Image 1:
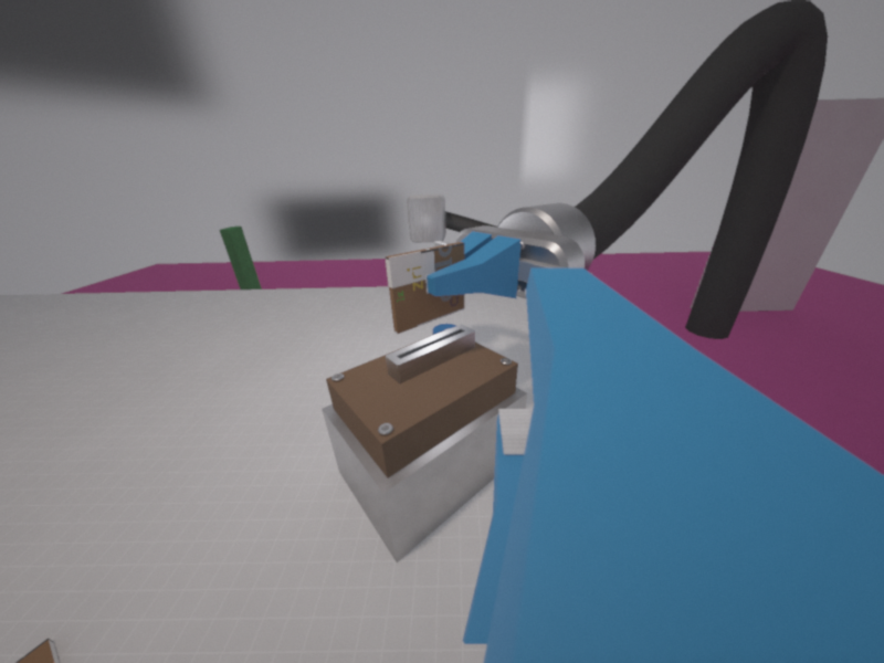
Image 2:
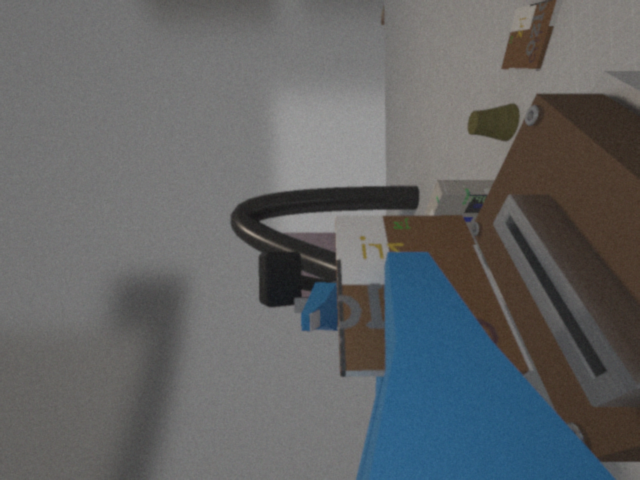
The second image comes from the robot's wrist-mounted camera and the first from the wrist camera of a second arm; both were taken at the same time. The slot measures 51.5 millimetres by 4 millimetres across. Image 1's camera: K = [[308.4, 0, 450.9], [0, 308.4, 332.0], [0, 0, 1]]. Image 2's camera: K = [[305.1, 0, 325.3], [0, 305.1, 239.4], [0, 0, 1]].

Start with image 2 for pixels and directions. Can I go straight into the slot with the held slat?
Yes. It's lined up and straight, so guide it straight in.
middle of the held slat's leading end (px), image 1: (431, 320)
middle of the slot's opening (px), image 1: (433, 342)
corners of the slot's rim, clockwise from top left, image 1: (396, 355), (461, 328), (465, 330), (400, 358)
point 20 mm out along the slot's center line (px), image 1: (431, 313)
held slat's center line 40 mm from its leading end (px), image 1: (428, 254)
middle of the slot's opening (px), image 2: (543, 280)
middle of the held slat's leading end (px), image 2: (488, 280)
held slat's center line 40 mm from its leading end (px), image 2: (347, 280)
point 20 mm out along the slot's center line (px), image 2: (472, 280)
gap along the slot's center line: 16 mm
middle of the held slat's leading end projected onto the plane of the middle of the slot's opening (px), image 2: (543, 280)
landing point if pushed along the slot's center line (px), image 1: (433, 342)
